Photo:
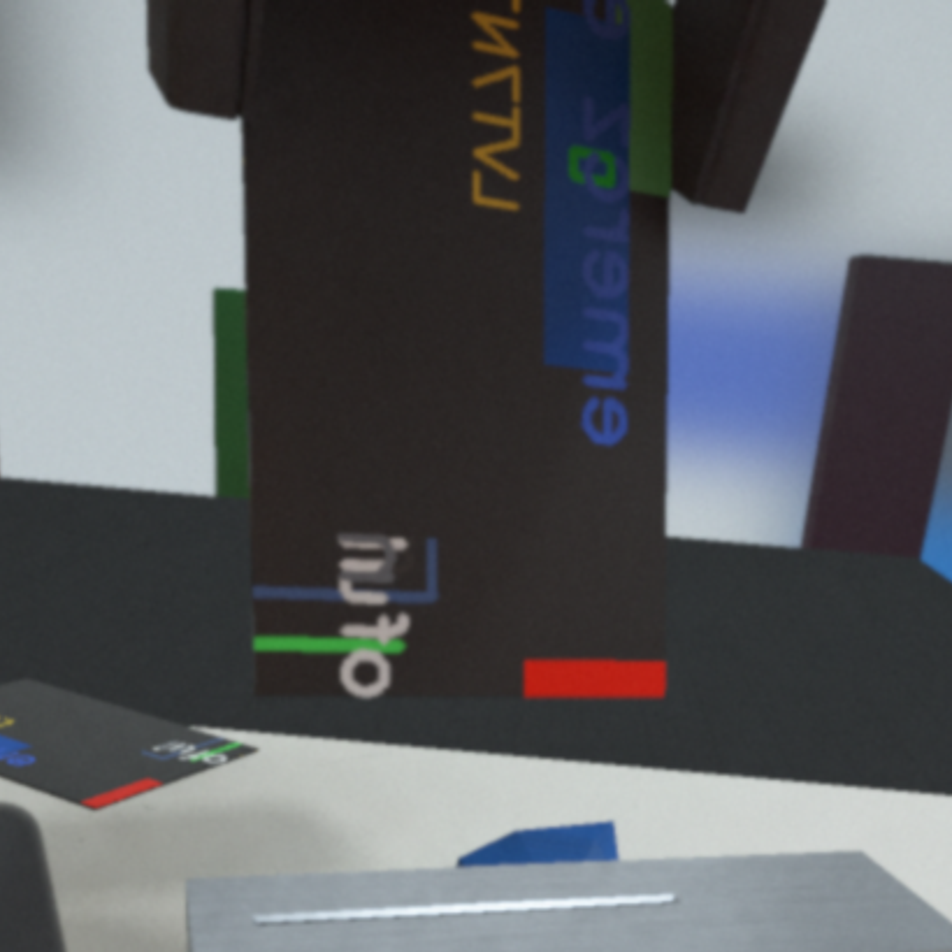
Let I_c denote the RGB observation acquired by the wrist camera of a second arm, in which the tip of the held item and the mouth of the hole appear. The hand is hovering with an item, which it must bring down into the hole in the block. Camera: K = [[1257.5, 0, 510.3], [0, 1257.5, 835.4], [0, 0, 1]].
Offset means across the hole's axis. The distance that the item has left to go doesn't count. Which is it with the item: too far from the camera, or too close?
Too far from the camera, 6.4 mm.
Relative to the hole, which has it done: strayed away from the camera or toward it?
away
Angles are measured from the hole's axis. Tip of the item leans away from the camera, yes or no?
No
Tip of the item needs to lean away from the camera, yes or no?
Yes
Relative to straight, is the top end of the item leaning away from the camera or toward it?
It leans 17 degrees away from the camera.
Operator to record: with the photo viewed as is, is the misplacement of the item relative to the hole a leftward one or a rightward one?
Leftward
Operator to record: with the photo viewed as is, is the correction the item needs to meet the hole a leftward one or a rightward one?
Rightward
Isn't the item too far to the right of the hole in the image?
No
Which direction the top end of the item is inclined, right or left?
It is inclined to the left.
